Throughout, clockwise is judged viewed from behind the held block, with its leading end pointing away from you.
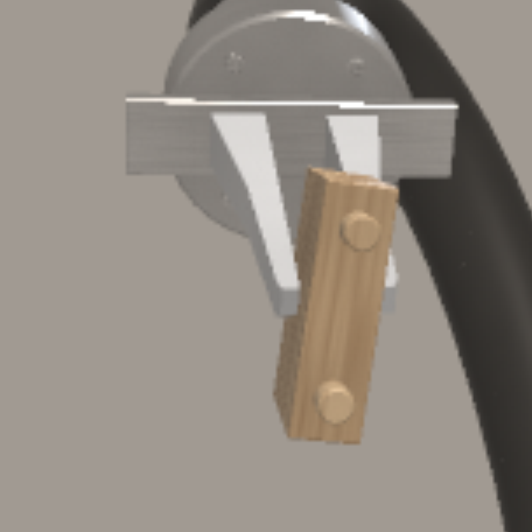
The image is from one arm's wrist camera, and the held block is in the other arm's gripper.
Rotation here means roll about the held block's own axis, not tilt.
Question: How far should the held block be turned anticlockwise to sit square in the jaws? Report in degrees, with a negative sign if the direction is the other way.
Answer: -8
